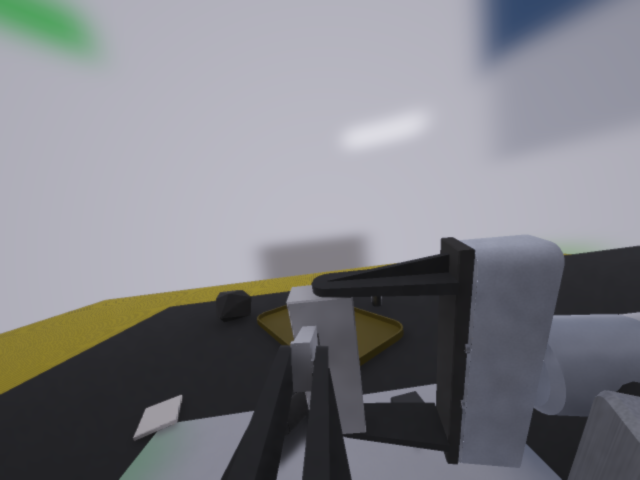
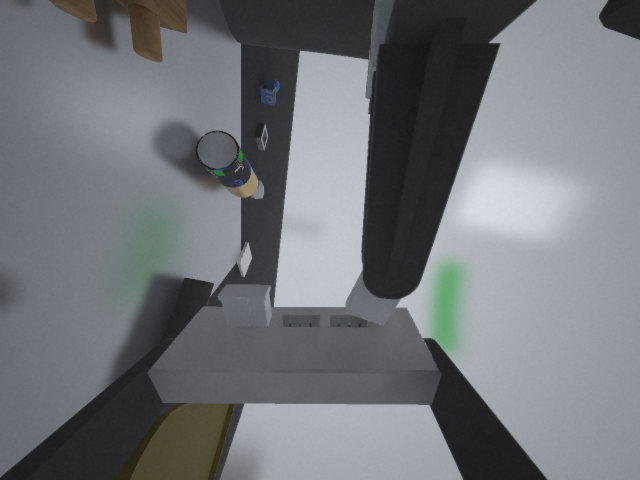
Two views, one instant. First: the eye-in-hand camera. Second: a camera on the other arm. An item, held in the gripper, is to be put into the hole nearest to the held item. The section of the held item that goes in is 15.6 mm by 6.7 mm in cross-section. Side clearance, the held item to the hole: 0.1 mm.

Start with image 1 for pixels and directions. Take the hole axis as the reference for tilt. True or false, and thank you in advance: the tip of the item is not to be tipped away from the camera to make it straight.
True
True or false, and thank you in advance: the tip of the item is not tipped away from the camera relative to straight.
False
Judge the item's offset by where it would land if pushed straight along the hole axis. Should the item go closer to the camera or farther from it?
Farther
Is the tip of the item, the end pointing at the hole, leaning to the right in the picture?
Yes
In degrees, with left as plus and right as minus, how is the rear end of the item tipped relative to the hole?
+5°
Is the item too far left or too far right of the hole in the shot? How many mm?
Left, 1.7 mm
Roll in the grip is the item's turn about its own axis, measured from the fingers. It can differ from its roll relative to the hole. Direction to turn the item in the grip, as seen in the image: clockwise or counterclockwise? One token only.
clockwise
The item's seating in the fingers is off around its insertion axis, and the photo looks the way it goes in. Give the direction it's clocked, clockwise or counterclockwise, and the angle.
counterclockwise, 5°
